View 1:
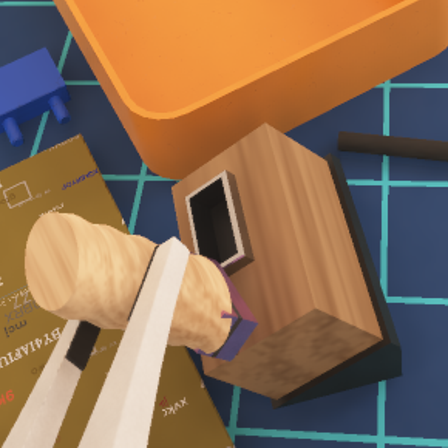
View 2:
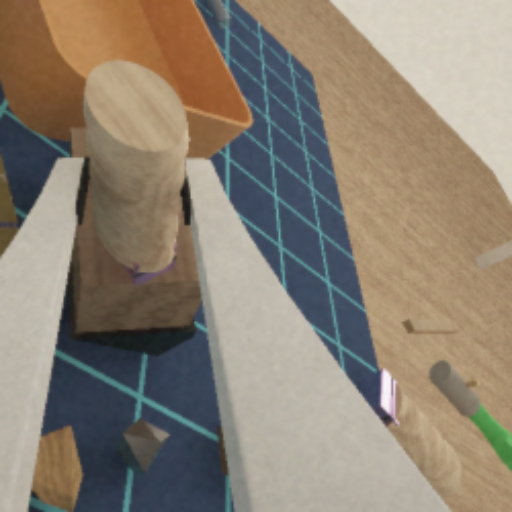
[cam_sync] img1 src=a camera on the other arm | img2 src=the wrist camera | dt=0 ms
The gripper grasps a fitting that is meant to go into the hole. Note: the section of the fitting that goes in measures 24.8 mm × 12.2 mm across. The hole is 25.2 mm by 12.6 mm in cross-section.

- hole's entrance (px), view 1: [212, 224]
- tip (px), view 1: [226, 310]
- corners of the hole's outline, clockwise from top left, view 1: [188, 198], [221, 176], [238, 252], [203, 275]
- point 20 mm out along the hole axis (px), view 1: [163, 200]
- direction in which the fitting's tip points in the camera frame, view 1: [0.70, 0.40, 0.59]
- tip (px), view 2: [133, 244]
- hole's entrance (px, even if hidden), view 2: [123, 173]
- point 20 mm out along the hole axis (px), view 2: [131, 129]
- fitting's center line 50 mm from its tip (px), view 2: [134, 119]
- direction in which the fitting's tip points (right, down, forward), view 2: [-0.02, 0.61, 0.79]
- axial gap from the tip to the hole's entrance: 1.4 mm
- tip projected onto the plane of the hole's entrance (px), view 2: [132, 247]
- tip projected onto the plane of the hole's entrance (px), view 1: [229, 311]
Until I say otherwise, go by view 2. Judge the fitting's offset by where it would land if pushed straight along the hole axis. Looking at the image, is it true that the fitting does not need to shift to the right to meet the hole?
Yes
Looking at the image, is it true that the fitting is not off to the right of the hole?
No
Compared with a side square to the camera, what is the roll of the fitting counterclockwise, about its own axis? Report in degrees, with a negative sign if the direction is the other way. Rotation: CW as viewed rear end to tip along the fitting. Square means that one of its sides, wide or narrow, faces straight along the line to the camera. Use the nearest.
28
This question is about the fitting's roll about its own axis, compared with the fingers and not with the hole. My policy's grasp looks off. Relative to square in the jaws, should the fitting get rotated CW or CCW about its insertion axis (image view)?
CW
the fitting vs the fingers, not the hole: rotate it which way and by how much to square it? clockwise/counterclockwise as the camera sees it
clockwise, 28°
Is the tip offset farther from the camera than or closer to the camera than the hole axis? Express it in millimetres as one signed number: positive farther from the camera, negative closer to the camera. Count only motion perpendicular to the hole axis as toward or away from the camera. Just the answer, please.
-25.7
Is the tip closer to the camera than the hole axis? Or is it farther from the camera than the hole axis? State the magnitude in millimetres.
closer, 25.7 mm
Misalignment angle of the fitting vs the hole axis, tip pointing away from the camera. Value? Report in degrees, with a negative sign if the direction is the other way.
2
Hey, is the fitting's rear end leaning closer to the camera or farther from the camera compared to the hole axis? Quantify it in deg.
closer, 2°
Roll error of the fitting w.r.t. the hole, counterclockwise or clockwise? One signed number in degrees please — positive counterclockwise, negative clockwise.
21
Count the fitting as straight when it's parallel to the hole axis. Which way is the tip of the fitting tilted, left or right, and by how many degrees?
Right, 7 degrees
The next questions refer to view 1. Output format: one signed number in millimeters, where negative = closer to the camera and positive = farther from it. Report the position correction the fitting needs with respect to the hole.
19.1
